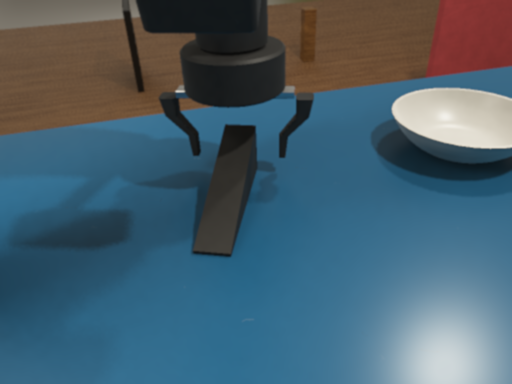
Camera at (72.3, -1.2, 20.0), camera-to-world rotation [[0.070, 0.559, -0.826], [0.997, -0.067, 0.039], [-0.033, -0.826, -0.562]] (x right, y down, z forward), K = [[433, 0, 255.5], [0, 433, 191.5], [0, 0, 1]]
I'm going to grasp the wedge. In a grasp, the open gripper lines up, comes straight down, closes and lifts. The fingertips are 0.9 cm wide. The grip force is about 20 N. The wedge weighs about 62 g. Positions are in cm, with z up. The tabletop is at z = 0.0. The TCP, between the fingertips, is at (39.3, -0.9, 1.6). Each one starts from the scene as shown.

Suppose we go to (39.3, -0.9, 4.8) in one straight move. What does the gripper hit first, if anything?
Nothing

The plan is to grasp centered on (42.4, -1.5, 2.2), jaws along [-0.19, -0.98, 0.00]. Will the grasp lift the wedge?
Yes.

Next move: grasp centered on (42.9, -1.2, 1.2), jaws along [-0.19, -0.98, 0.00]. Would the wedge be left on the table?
No.

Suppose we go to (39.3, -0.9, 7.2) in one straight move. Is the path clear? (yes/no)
yes

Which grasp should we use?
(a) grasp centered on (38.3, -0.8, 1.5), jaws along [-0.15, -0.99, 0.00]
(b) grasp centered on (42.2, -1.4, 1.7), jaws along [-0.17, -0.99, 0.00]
(b)

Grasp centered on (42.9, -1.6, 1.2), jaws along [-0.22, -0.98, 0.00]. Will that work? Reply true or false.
true
